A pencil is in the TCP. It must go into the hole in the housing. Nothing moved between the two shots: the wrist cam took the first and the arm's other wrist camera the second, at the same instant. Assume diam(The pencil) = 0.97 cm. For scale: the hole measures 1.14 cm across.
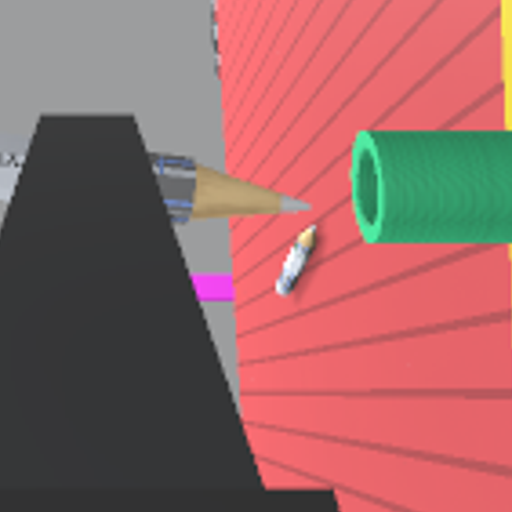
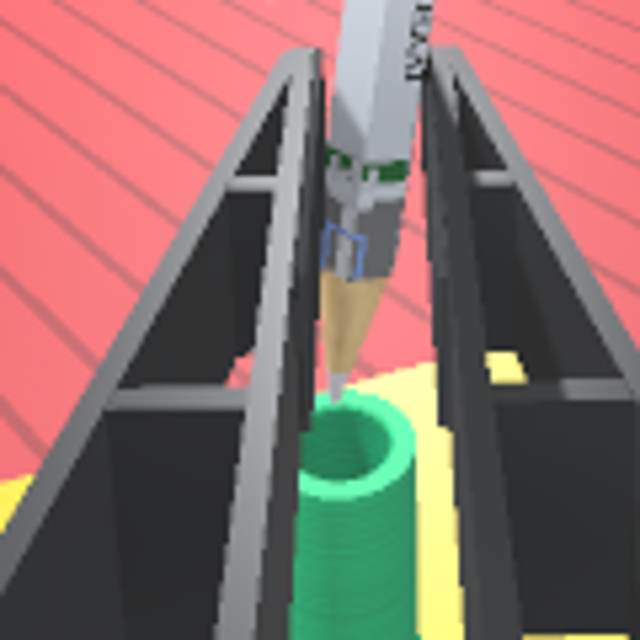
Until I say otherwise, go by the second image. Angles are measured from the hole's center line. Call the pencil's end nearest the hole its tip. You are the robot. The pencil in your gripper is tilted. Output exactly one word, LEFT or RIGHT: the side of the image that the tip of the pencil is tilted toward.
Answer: LEFT

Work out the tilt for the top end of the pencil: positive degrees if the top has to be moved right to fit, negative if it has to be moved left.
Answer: -8°

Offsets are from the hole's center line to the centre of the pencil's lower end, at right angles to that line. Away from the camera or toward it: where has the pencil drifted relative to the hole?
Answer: Toward it
